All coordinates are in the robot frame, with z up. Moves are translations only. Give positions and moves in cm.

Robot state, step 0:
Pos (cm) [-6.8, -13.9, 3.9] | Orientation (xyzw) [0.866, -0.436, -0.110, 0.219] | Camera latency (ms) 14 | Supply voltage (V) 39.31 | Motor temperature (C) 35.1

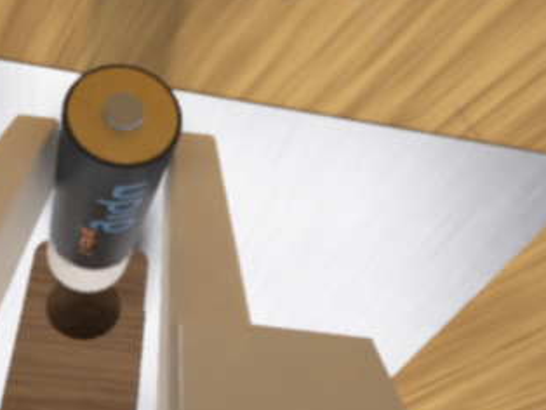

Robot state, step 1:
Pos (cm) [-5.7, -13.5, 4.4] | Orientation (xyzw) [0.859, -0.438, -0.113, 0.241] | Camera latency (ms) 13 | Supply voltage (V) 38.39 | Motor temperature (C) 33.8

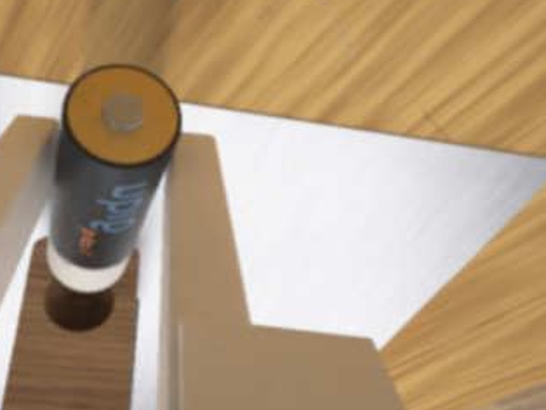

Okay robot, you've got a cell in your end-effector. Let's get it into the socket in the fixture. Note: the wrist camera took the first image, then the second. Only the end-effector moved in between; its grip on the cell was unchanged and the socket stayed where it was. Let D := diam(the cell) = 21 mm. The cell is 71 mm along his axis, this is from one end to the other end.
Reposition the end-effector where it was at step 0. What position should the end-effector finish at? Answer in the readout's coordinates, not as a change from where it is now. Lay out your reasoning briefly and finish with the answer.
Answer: Now at [-5.7, -13.5, 4.4]
Move by [-1.1, -0.4, -0.5]
x: -5.7 - 1.1 = -6.8
y: -13.5 - 0.4 = -13.9
z: 4.4 - 0.5 = 3.9
Answer: [-6.8, -13.9, 3.9]
